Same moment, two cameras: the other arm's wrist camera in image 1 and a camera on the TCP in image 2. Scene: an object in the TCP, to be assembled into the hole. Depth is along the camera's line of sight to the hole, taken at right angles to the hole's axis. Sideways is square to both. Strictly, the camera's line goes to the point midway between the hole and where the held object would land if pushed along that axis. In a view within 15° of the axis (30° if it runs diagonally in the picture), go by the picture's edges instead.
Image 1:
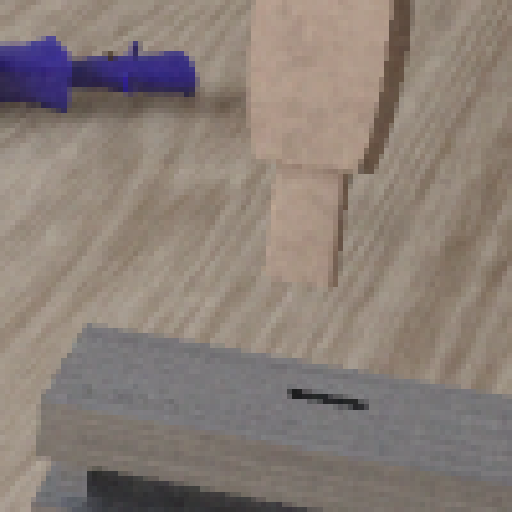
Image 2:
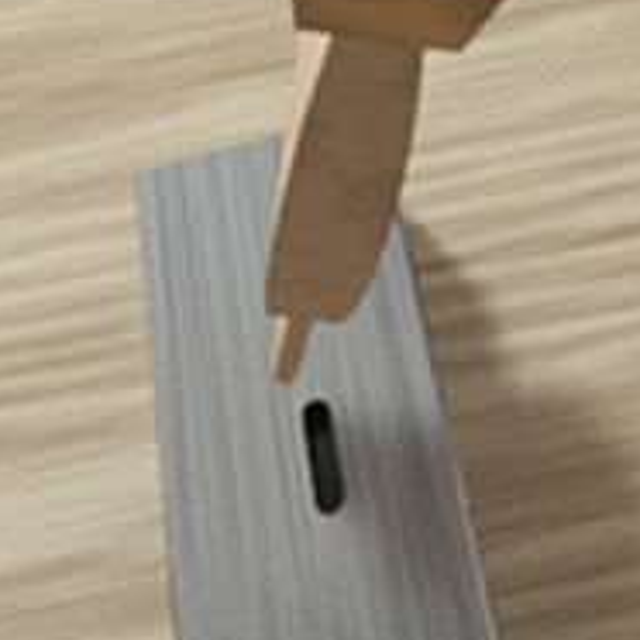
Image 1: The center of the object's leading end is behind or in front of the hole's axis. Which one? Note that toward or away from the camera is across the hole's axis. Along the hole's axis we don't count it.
Behind

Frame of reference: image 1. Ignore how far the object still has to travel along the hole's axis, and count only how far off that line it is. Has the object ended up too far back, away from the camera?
Yes

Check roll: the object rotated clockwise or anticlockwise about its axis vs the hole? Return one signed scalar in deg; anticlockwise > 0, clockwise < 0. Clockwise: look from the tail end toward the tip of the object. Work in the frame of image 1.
-15

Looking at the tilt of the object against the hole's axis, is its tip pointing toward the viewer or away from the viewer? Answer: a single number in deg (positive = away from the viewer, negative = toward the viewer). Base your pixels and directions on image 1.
-18

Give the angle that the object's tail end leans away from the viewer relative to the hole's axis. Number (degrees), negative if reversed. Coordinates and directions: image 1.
18

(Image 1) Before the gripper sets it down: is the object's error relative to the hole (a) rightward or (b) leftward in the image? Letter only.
b

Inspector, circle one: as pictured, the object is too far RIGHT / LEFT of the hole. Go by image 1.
Left
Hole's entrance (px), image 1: (326, 399)
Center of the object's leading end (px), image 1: (300, 282)
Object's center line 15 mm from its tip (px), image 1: (318, 135)
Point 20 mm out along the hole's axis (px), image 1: (348, 216)
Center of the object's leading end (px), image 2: (289, 332)
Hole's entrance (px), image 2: (322, 455)
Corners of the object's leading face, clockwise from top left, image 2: (283, 279), (309, 282), (296, 388), (269, 385)
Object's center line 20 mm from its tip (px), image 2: (332, 165)
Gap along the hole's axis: 12.1 mm
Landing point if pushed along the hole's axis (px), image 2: (317, 400)
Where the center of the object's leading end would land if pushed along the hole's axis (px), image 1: (288, 391)
